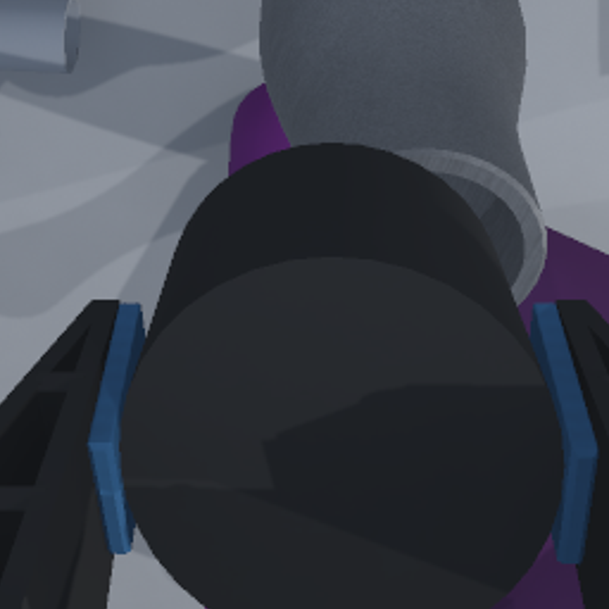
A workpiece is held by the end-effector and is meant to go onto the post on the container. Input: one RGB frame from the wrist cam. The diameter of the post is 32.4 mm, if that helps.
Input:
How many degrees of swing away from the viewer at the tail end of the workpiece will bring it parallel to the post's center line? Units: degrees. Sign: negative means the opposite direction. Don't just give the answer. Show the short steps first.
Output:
Leading end at (334, 301)
20 mm back along its center line: (336, 406)
If it were straight, that would be at (338, 455)
The difference has a component of 42.2 px toward the viewer
At about 7.39 px/mm, that's 42.2 / 7.39 = 5.7 mm
Its tail end leans asin(5.7 / 20) = 17° that way, so its leading end points away from the viewer
So: +17
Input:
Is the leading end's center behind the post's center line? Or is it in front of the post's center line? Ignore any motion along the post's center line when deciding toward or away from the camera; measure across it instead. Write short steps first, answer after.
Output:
Leading end at (334, 301), post at (419, 254)
Gap along the axis ≈ 15.8 mm
Pushed straight on, it lands at (331, 209)
Its miss has a component of 49.9 px toward the viewer
Scale that way ≈ 6.11 px/mm
Offset = 49.9 / 6.11 = 8.2 mm
So: in front
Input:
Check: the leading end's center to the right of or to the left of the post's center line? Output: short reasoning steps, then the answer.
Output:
Leading end at (334, 301), post at (419, 254)
Gap along the axis ≈ 15.8 mm
Pushed straight on, it lands at (331, 209)
Its miss has a component of 83.7 px to the left
Scale that way ≈ 7.9 px/mm
Offset = 83.7 / 7.9 = 10.6 mm
So: left
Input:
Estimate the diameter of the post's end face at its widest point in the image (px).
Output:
244 px
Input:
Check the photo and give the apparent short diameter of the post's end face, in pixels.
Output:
185 px
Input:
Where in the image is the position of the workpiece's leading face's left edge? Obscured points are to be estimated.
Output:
(170, 310)
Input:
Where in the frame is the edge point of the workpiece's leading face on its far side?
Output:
(349, 450)
